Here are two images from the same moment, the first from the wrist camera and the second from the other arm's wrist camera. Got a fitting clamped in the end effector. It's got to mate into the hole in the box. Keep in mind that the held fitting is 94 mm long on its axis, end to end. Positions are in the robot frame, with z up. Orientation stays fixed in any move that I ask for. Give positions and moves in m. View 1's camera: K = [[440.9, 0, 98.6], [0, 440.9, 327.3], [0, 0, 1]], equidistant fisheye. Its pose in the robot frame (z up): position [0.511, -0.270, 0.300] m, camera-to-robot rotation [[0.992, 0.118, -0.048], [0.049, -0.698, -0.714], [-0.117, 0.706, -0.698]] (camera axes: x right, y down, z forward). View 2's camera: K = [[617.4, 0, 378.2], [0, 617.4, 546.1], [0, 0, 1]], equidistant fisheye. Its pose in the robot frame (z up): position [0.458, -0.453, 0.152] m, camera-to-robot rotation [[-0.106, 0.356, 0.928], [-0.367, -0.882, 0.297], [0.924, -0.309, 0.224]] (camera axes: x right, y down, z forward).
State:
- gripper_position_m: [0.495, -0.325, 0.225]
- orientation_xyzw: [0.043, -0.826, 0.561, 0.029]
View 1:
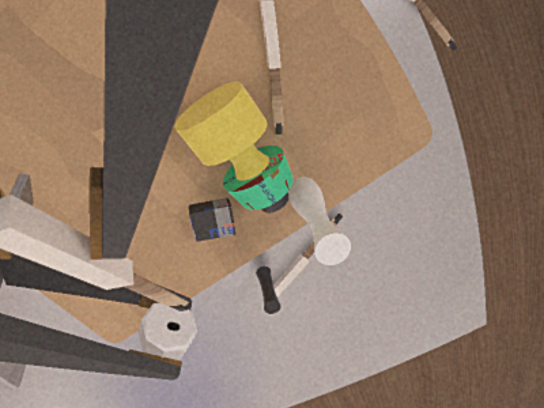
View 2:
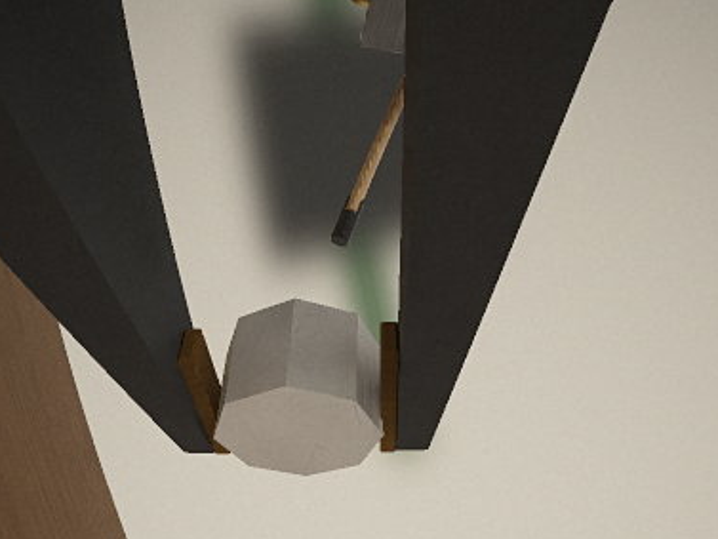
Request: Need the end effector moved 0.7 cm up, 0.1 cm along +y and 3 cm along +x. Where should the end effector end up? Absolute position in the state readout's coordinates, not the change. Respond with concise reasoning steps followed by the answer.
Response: Now at [0.495, -0.325, 0.225]
Move by [0.030, 0.001, 0.007]
x: 0.495 + 0.030 = 0.525
y: -0.325 + 0.001 = -0.324
z: 0.225 + 0.007 = 0.232
Final answer: [0.525, -0.324, 0.232]
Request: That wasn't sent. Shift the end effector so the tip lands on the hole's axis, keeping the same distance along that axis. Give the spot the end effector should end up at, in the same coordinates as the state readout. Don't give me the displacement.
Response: [0.495, -0.324, 0.222]
